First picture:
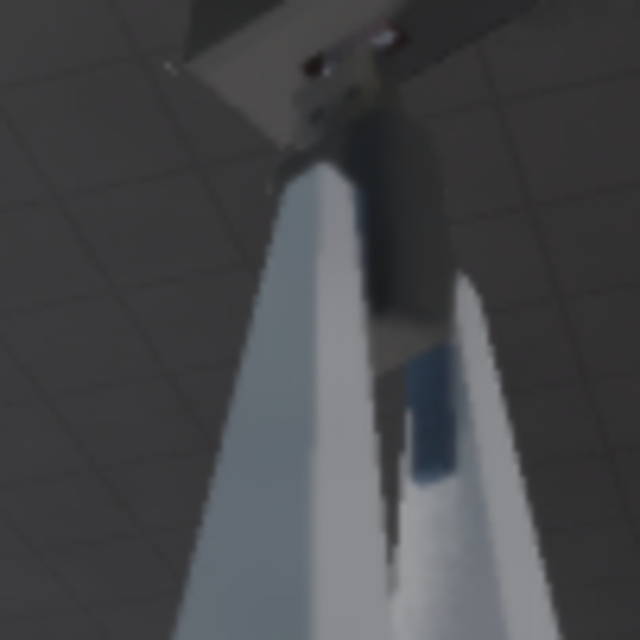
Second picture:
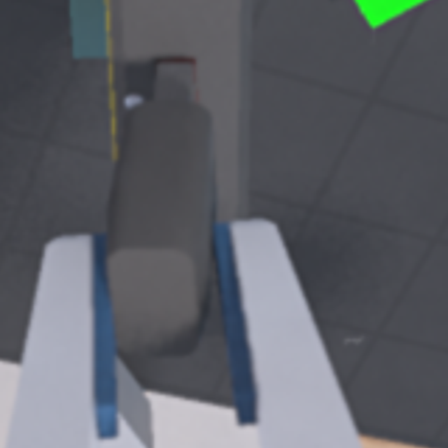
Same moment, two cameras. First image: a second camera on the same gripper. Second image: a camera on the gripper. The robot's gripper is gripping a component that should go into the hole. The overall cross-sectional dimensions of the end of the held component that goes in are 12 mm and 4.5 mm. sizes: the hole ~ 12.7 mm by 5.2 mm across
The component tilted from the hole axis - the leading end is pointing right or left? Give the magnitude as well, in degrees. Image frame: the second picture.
Right, 7.7°

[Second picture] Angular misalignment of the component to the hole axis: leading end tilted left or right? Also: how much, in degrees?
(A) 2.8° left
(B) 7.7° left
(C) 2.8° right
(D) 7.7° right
D

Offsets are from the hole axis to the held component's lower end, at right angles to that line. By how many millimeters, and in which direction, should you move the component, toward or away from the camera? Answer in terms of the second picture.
1.6 mm away from the camera

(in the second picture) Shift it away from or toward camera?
Away

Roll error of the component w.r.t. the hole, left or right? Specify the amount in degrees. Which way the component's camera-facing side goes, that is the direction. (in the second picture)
Left, 2.5°

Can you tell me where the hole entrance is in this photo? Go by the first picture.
(354, 53)

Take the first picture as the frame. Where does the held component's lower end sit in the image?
(343, 76)

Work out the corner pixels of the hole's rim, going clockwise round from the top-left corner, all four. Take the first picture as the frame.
(296, 65), (385, 12), (413, 41), (325, 92)

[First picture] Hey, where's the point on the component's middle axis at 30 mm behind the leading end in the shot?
(368, 294)

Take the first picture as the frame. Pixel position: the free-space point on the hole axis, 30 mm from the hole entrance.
(355, 248)

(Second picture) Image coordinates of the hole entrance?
(176, 100)

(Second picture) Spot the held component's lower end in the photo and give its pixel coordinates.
(178, 102)

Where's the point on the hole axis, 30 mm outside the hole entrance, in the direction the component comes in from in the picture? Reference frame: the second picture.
(194, 255)

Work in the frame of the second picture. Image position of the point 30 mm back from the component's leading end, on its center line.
(158, 263)

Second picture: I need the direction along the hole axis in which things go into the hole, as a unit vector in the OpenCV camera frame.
[-0.08, -0.57, 0.82]

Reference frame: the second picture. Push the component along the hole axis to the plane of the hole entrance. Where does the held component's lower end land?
(177, 89)

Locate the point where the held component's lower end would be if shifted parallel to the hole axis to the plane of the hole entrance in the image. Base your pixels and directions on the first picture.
(343, 59)

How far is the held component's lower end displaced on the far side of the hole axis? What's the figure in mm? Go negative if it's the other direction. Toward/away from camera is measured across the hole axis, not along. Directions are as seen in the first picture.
0.9

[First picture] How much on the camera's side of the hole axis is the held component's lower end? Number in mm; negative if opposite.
-0.9
